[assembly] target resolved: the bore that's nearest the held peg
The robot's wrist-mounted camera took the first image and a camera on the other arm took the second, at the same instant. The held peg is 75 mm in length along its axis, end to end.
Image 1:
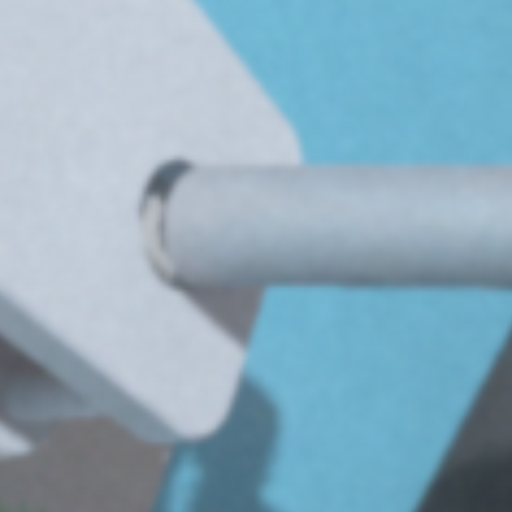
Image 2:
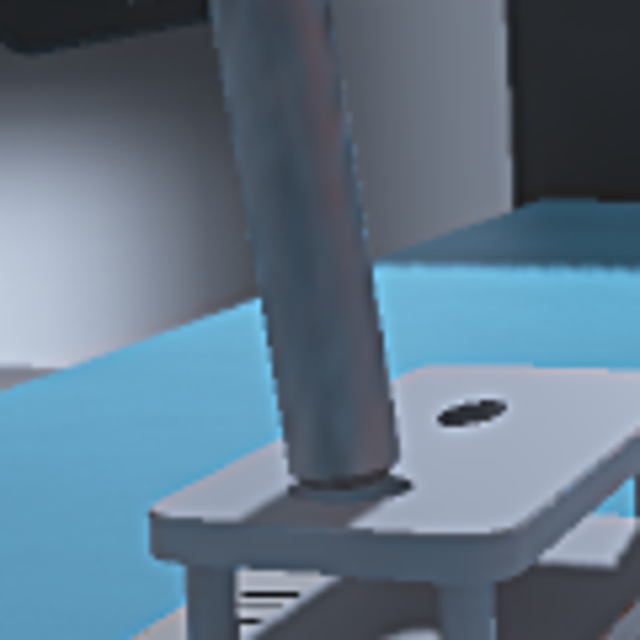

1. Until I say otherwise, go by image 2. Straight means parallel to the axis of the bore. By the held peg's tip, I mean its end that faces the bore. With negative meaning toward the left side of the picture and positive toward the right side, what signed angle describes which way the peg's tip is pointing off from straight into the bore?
+6°
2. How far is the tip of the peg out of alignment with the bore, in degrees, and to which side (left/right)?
6 degrees, right
